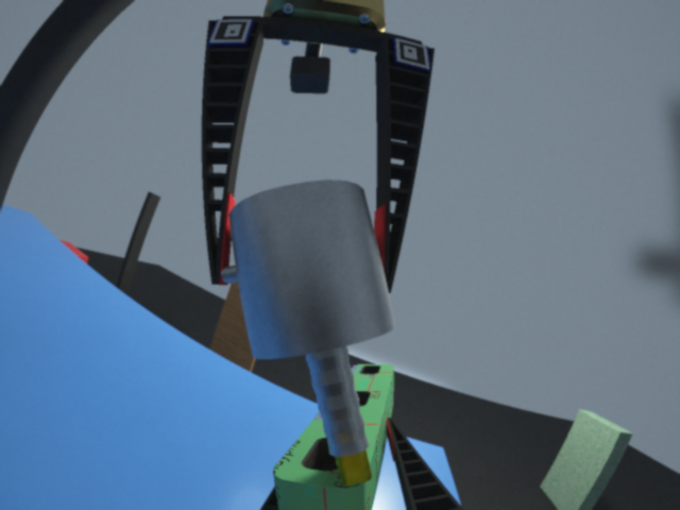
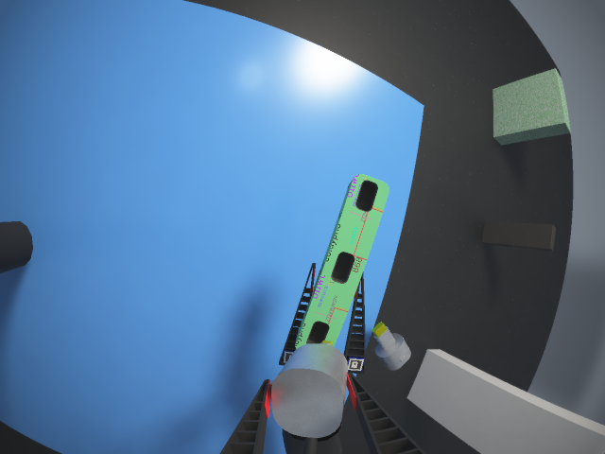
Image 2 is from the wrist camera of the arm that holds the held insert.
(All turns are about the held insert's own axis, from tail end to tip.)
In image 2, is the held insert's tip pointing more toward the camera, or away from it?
Away
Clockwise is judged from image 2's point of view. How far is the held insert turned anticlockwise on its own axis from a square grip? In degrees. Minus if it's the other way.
-5
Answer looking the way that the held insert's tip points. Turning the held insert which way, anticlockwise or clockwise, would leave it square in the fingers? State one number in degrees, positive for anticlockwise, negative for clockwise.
5
